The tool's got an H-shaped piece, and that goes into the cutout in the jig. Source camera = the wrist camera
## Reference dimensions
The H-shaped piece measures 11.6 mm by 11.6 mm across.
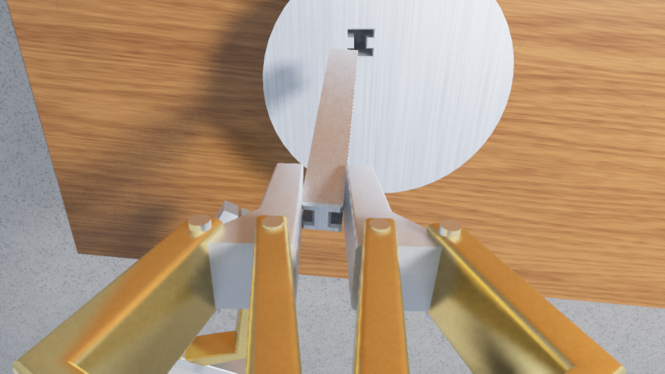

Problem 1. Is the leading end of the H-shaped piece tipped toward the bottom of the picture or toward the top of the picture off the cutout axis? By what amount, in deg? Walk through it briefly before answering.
Leading end at [343, 61]
50 mm back along its center line: [332, 136]
If it were straight, that would be at [343, 103]
The difference has a component of 35.5 px toward the bottom of the picture
At about 2.84 px/mm, that's 35.5 / 2.84 = 12.5 mm
Its rear end leans asin(12.5 / 50) = 14° that way, so its leading end points toward the top of the picture
=> Up, 14°
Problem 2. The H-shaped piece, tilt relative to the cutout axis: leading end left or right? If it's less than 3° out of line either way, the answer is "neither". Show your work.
Leading end at [343, 61]
50 mm back along its center line: [332, 136]
If it were straight, that would be at [343, 103]
The difference has a component of 10.8 px left
At about 3.04 px/mm, that's 10.8 / 3.04 = 3.6 mm
Its rear end leans asin(3.6 / 50) = 4° that way, so its leading end points right
=> Right
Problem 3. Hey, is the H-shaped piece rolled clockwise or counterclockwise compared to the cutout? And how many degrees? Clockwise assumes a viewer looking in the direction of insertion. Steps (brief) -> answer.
Across its leading end, its midline runs from [331, 60] to [355, 62]
Matched to the cutout, that would run from [331, 60] to [355, 61]
So it's rolled about 2° clockwise
=> Clockwise, 2°
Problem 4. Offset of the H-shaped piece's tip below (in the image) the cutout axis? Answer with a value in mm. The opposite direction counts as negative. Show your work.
Leading end at [343, 61], cutout at [360, 43]
Gap along the axis ≈ 22.7 mm
Pushed straight in, it lands at [343, 48]
Its miss has a component of 5.0 px toward the bottom of the picture
Scale that way ≈ 2.21 px/mm
Offset = 5.0 / 2.21 = 2.3 mm
=> 2.3
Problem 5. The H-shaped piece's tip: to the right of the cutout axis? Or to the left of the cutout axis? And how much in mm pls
Left, 7.8 mm
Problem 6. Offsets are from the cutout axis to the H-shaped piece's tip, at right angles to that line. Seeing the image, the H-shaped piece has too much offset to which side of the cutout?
The left
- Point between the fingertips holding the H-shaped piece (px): [323, 191]
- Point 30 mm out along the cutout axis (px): [362, 60]
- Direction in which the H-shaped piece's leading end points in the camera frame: [0.09, -0.72, 0.69]
